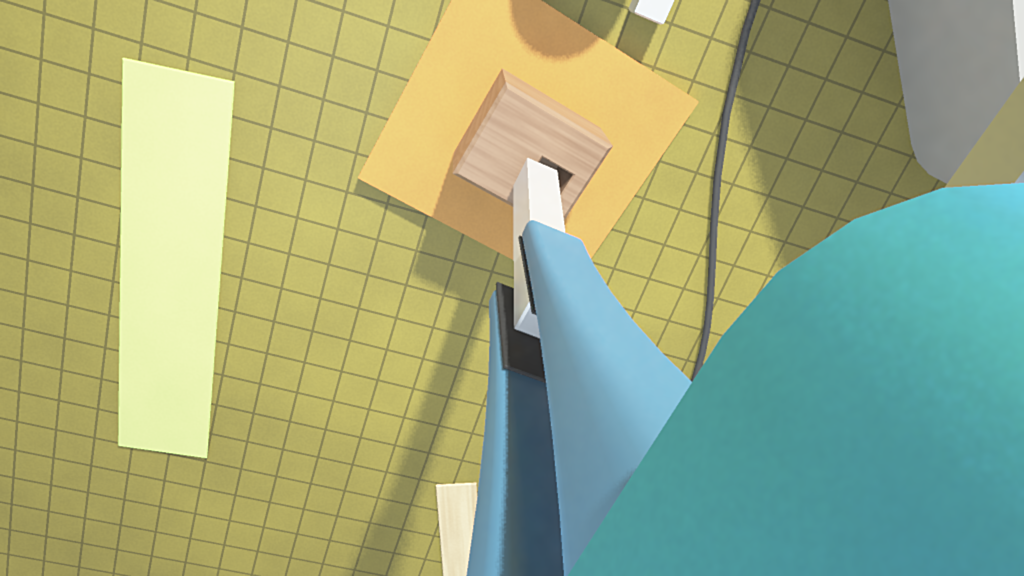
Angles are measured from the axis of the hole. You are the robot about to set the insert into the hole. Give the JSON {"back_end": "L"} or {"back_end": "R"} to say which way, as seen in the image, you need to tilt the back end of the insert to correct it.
{"back_end": "R"}
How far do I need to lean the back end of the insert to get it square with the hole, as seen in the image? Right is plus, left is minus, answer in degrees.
5°
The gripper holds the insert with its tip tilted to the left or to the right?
The tip is tilted to the right.
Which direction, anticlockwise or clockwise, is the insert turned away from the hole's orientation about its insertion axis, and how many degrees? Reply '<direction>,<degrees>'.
anticlockwise,6
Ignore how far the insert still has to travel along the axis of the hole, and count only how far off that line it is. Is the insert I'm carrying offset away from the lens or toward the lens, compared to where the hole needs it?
It's offset toward the lens.
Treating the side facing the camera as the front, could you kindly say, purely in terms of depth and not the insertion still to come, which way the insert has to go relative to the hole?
Toward the back
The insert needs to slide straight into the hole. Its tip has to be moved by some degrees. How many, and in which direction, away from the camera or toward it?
4 degrees, away from the camera.
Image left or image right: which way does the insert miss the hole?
Image left
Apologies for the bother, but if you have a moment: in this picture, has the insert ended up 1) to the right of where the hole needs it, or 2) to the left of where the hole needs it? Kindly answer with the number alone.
2
